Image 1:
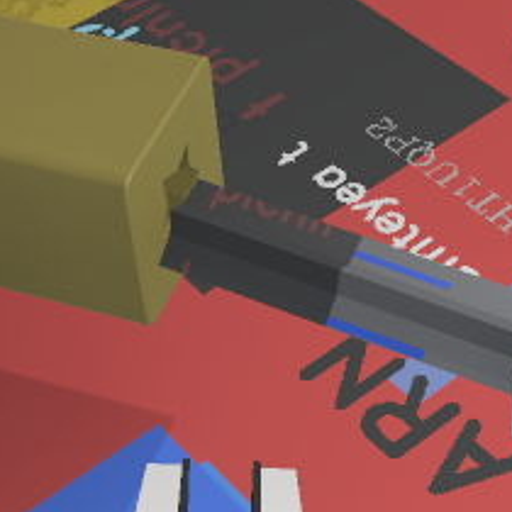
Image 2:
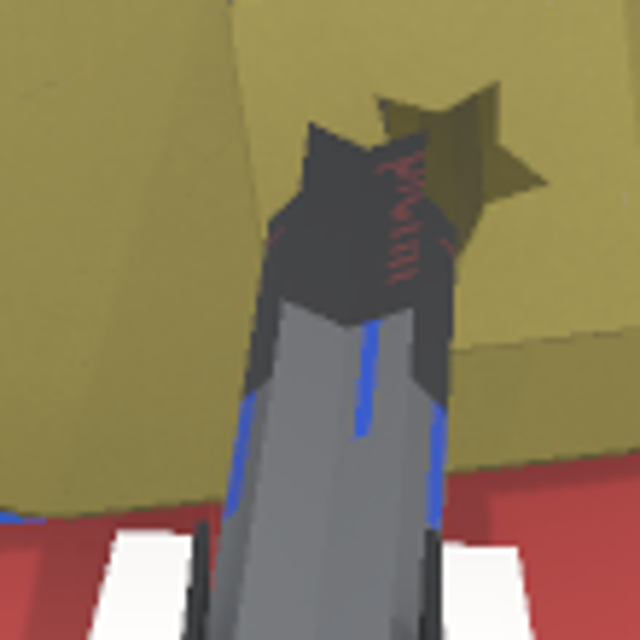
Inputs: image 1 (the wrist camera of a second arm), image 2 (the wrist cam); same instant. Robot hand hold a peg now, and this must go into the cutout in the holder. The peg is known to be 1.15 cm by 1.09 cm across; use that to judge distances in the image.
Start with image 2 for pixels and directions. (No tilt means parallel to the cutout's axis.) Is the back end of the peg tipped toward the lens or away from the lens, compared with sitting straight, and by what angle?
Away from the lens, 6°

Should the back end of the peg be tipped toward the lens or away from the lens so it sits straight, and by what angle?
Toward the lens, 6°

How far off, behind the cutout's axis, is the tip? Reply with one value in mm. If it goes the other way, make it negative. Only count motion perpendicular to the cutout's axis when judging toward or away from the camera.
1

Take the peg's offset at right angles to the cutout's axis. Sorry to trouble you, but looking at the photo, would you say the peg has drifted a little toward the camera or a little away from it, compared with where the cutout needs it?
away

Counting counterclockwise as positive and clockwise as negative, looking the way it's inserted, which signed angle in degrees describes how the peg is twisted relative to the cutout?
-10°

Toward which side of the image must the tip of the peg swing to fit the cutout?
Left
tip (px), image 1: [181, 226]
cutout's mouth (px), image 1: [180, 192]
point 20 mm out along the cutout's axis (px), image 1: [336, 227]
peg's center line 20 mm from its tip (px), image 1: [336, 282]
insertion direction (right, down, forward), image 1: [-0.93, -0.21, 0.30]
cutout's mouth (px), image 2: [446, 168]
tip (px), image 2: [365, 197]
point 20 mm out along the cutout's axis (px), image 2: [452, 302]
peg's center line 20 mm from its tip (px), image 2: [346, 370]
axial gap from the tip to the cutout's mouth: 2 mm
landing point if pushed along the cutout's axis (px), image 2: [365, 183]
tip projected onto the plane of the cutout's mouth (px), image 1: [164, 222]

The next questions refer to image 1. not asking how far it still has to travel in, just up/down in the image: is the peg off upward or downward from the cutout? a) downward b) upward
a

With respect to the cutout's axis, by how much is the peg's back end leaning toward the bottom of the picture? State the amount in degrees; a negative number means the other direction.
6

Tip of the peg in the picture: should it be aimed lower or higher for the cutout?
lower
